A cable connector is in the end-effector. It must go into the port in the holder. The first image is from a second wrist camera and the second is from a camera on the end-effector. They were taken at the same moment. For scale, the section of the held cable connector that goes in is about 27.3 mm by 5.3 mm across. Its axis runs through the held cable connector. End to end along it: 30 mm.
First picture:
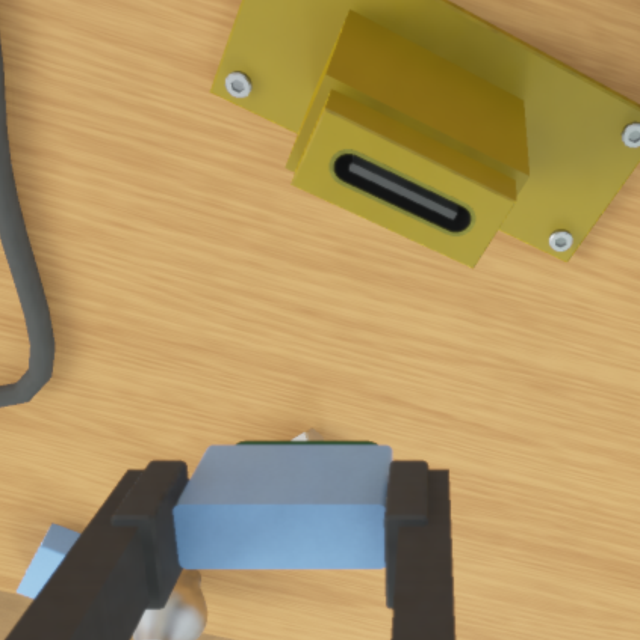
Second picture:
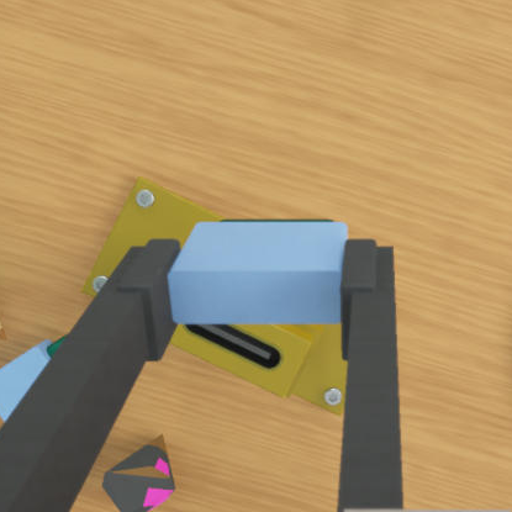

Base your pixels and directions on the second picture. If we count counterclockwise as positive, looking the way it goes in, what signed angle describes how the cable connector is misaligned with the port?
27°
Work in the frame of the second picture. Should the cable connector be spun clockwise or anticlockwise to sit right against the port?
clockwise
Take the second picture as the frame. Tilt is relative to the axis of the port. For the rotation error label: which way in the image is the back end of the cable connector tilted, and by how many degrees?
Left, 3°
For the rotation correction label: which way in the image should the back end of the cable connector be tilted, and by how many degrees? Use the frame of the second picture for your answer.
Right, 3°
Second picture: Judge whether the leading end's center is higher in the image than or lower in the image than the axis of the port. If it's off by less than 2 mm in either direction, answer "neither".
higher
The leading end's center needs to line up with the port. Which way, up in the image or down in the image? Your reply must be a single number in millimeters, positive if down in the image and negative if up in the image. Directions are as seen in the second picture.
33.4
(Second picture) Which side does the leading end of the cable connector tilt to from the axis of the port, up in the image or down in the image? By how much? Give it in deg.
19 degrees up
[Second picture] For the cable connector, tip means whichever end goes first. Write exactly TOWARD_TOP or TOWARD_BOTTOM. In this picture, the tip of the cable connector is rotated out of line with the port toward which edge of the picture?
TOWARD_TOP
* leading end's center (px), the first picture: x=307, y=453
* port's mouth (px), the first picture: x=403, y=194
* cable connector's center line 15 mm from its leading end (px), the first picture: x=295, y=491
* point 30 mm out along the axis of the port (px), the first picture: x=390, y=281
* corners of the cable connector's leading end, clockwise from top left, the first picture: x=232, y=440, x=381, y=440, x=381, y=466, x=234, y=466
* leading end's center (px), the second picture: x=277, y=229
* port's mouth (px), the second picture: x=233, y=339
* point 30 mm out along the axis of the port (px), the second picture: x=213, y=371
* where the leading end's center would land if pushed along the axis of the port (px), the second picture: x=290, y=216
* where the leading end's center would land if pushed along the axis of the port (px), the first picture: x=333, y=334
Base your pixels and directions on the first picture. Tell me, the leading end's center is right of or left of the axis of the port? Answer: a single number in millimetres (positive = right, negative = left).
-8.3
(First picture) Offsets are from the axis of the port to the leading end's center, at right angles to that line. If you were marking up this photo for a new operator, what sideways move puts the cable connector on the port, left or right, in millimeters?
Right, 8.3 mm
